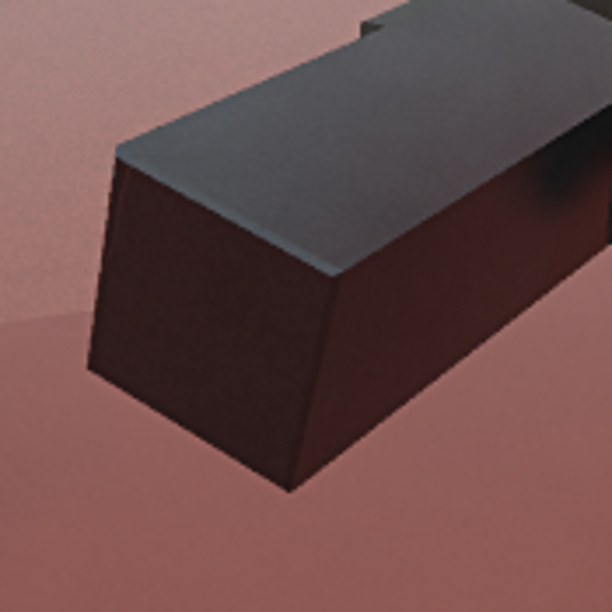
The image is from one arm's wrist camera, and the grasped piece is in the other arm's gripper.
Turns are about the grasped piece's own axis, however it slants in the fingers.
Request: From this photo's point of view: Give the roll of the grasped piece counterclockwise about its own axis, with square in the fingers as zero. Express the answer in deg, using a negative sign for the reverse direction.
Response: -13.1
